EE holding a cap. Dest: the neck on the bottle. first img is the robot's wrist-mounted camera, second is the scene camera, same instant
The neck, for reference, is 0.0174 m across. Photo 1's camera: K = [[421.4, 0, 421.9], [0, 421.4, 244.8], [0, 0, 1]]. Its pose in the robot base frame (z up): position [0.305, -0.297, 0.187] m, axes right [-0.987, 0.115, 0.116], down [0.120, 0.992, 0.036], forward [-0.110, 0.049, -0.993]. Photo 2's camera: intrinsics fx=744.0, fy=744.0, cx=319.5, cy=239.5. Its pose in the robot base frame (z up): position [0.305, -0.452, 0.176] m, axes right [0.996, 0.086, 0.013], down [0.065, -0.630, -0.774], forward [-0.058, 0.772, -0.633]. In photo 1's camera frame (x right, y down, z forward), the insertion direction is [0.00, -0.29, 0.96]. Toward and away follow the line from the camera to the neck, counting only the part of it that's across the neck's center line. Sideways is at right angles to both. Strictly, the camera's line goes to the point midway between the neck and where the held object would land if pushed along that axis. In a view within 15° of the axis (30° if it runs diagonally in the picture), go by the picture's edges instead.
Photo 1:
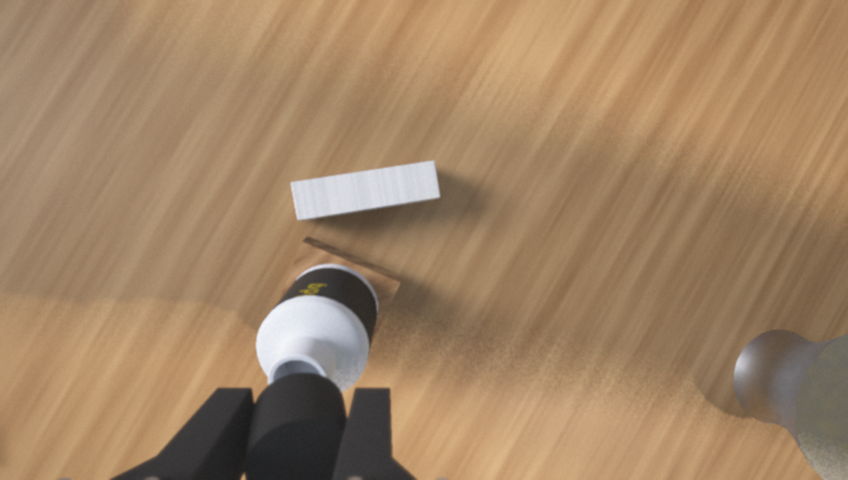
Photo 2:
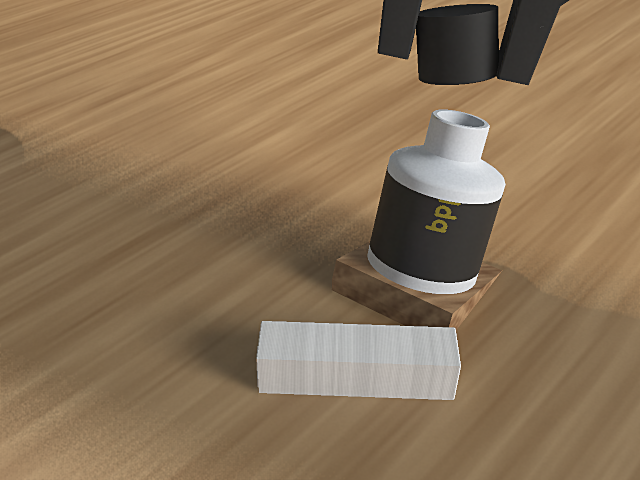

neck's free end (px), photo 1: x=297, y=381
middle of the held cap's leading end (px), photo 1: x=299, y=410
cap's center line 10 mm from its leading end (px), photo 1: x=300, y=437
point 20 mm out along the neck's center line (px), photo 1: x=274, y=431
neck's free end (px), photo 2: x=460, y=118
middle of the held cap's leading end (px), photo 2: x=458, y=76
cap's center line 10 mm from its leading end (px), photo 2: x=457, y=40
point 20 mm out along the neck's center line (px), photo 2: x=478, y=51
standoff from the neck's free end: 12 mm
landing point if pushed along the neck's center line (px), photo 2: x=448, y=115
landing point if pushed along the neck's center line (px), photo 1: x=311, y=383
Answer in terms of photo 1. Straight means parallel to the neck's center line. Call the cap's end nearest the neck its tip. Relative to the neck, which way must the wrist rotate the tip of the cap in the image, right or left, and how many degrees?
Right, 14 degrees
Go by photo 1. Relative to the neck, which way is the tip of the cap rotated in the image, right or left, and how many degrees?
Left, 14 degrees
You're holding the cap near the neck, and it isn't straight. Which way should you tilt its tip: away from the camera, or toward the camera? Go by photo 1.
toward
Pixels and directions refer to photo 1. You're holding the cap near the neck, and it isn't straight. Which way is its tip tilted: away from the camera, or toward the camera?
away
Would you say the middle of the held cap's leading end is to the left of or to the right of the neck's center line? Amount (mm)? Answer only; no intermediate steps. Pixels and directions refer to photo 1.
4 mm right
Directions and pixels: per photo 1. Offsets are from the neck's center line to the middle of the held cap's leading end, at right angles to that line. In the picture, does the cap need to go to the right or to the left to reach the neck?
It needs to go to the left.
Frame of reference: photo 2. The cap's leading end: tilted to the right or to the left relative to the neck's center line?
right
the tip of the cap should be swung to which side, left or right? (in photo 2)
left
